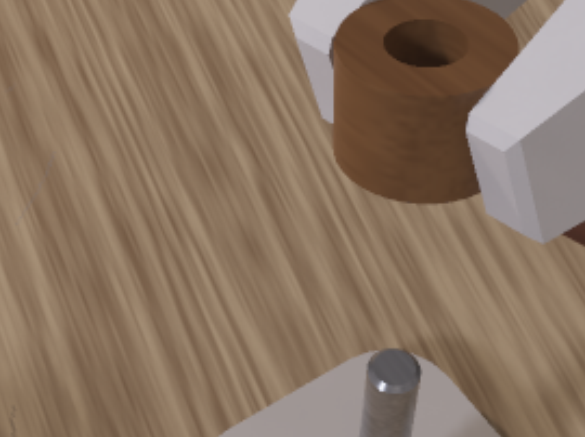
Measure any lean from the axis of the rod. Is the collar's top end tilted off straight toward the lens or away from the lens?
Away from the lens, 13 degrees.

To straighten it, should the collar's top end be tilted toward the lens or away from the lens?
Toward the lens, 13 degrees.

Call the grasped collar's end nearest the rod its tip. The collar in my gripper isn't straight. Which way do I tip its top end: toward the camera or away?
Toward the camera.

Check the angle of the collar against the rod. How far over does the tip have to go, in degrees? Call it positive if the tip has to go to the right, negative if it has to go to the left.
-4°

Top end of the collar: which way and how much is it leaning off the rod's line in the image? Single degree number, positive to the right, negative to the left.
-4°
